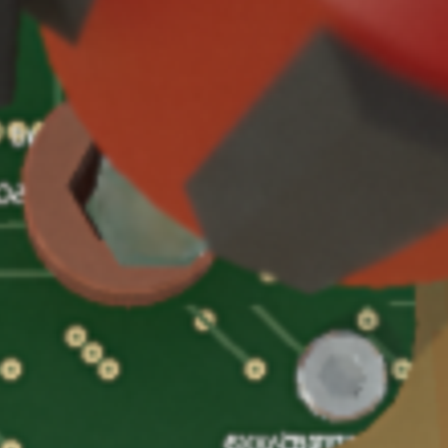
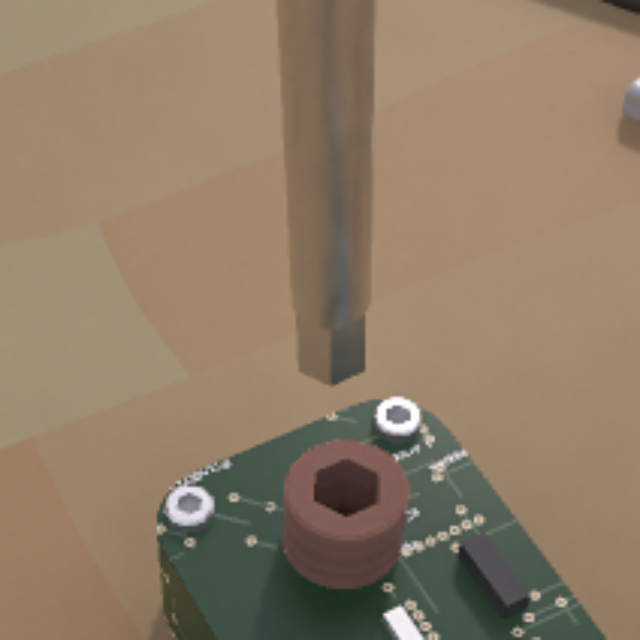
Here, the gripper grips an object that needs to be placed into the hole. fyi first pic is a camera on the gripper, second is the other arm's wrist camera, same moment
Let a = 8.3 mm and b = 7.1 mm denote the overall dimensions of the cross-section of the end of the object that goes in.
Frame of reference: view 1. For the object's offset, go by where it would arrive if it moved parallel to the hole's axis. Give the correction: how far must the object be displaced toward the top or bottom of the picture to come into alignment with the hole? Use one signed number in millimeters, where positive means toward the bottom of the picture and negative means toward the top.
-3.8 mm
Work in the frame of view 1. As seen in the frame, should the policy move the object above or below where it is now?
Above
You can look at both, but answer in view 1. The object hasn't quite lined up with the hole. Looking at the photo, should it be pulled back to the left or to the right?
It should be pulled back to the left.
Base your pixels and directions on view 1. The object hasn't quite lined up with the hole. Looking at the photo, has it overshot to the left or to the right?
It has overshot to the right.
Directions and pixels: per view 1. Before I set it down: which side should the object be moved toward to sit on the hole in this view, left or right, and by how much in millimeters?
Left, 0.8 millimeters
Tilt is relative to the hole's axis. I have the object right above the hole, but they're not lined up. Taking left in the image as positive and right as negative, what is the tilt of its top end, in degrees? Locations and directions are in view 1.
-4°
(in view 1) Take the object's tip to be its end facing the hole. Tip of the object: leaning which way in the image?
Left
